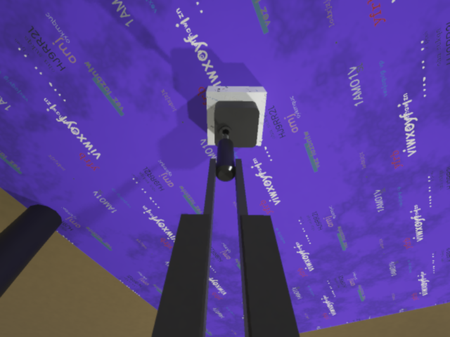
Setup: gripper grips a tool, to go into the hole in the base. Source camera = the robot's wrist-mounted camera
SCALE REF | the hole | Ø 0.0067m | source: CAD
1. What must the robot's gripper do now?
It's lined up and straight, so guide it straight in.
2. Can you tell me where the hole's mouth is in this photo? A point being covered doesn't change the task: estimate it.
(225, 132)
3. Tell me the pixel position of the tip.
(225, 133)
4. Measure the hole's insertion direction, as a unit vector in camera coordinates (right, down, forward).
[0.01, -0.52, 0.85]
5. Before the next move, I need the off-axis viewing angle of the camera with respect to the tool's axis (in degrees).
22.9
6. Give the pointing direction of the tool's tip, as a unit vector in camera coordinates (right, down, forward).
[0.01, -0.52, 0.86]
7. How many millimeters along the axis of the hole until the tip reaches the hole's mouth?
Hard to tell from this far: probably 0 to 15 mm. A closer look would help.
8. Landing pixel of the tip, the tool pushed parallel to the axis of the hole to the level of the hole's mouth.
(225, 132)
